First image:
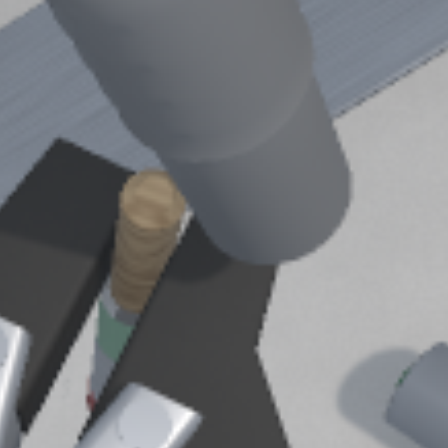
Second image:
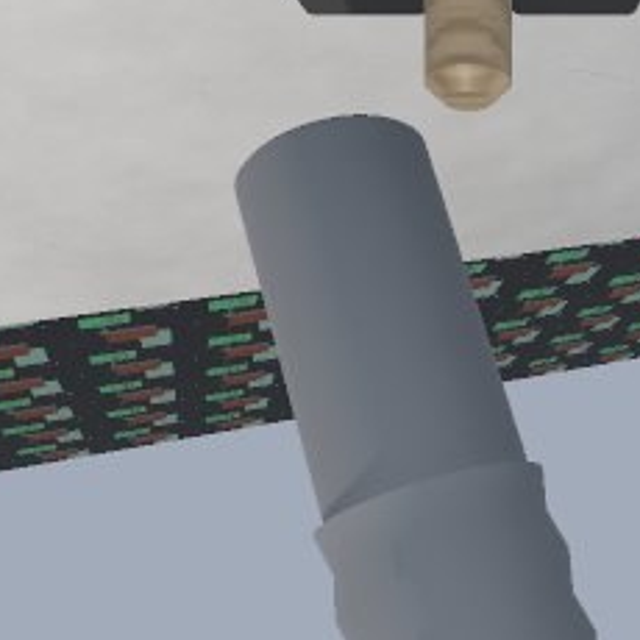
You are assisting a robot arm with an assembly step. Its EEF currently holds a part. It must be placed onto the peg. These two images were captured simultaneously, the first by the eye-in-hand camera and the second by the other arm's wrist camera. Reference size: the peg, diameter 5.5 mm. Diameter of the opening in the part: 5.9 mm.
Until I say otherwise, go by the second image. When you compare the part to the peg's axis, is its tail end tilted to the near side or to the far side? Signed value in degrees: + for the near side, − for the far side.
+9
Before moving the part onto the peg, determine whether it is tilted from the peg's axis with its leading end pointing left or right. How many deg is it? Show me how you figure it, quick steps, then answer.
Leading end at [331, 167]
20 mm back along its center line: [416, 457]
If it were straight, that would be at [324, 478]
The difference has a component of 92.9 px right
At about 16.63 px/mm, that's 92.9 / 16.63 = 5.6 mm
Its tail end leans asin(5.6 / 20) = 16° that way, so its leading end points left
So: 16 degrees left
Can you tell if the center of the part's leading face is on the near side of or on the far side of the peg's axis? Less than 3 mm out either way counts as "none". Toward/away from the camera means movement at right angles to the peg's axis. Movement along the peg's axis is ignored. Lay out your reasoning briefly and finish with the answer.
The second image: leading end at [331, 167], peg at [467, 101]
The first image: leading end at [274, 193], peg at [154, 193]
Let g be the gap along the axis, d the offset away from the second image's camera, and s the offset to the right in the second image
s ≈ -8.5 mm
In the second image it looks 4.2 mm out along the axis: 0.92 g + 0.39 d + 0.03 s = 4.2
In the first image it looks 1.6 mm out along the axis: 0.38 g + 0.85 d + 0.37 s = 1.6
Solving: g = 3.1 mm, d = 4.2 mm
So: Far side
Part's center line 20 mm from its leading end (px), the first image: [220, 85]
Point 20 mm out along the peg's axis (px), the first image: [173, 89]
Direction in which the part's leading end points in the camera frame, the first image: [0.34, 0.26, 0.90]
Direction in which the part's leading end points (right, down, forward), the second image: [-0.30, -0.92, 0.26]
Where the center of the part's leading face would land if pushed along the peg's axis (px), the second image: [332, 121]
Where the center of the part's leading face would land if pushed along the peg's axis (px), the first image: [268, 207]
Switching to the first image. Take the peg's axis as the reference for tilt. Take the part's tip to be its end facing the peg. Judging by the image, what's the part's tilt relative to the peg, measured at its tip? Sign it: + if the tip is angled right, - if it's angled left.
18°
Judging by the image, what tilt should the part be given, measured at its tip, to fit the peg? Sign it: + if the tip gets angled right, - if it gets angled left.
-18°
